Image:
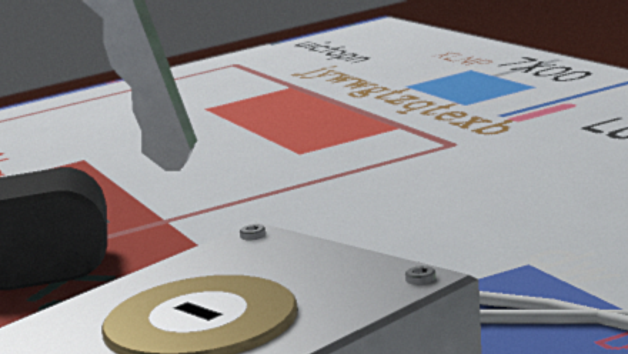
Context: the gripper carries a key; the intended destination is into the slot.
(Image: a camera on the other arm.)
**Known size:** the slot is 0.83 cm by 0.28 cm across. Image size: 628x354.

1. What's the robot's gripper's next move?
Swing the key's tail end 12 degrees to the right and 13 degrees further from the camera, pivoting on its tip. Twist it 21 degrees clockwise, as seen from its tail end. Move the key 0.002 m further from the camera. Then slide it straight in.
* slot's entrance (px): [197, 311]
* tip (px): [176, 166]
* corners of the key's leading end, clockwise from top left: [172, 161], [187, 161], [180, 170], [165, 171]
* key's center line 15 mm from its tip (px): [136, 64]
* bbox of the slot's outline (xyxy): [171, 301, 224, 321]
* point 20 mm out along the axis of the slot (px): [177, 172]
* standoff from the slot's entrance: 0.021 m
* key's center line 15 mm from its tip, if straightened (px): [159, 49]
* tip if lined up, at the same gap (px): [175, 161]
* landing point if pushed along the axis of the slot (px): [199, 317]
